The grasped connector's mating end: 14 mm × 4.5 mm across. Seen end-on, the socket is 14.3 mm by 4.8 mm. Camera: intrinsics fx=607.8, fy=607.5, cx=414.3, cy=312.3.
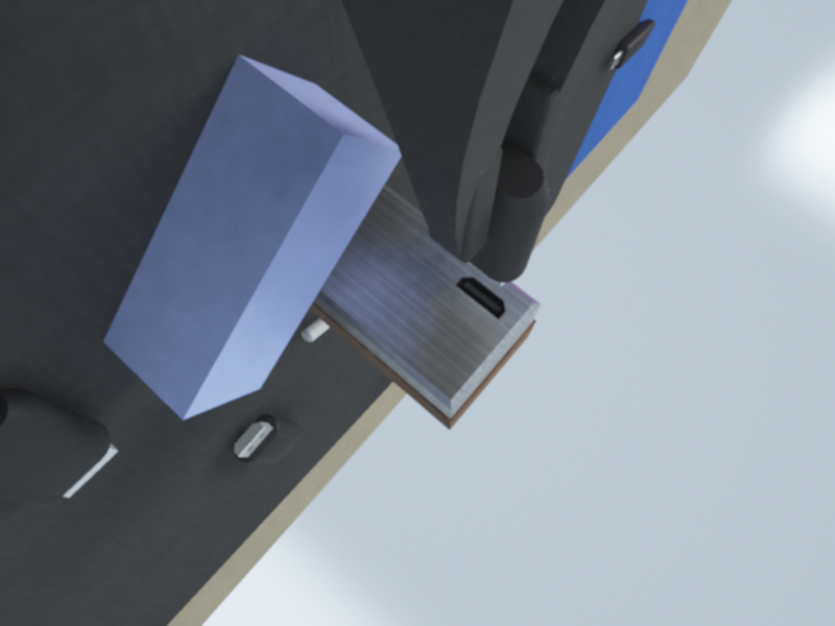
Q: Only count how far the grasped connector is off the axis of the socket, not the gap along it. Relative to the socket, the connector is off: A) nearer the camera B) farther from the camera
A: B
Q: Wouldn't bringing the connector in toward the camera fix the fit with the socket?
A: Yes
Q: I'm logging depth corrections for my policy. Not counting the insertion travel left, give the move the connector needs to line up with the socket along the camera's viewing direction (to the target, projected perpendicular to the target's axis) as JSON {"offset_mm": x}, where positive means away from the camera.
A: {"offset_mm": -3.6}
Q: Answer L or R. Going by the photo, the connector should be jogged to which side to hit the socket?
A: R
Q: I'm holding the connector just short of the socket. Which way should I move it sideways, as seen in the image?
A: Right.
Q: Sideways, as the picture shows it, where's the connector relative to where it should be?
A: Too far left
